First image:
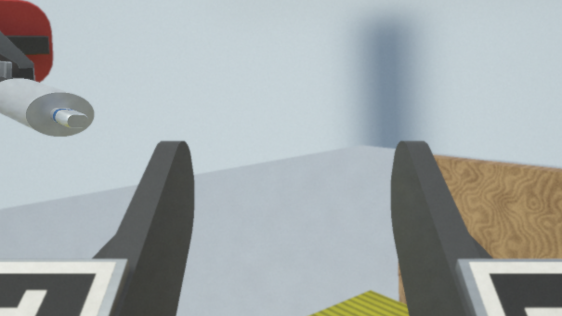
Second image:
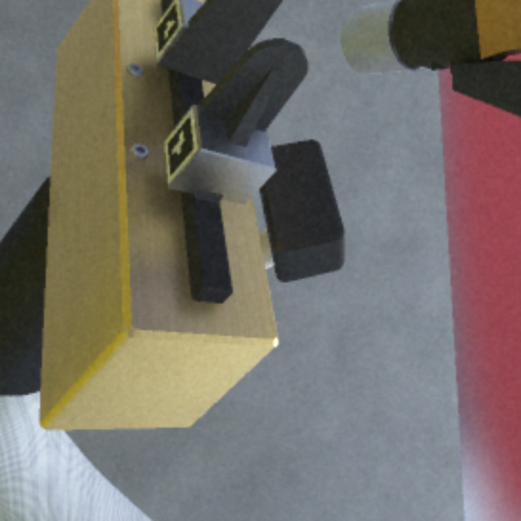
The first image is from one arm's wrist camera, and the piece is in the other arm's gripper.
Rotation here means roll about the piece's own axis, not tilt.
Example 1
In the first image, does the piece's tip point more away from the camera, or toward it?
toward
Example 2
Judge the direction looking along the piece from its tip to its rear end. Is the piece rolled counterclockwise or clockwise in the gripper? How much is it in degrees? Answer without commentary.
clockwise, 7 degrees
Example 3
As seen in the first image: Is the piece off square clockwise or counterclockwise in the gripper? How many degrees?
clockwise, 7 degrees
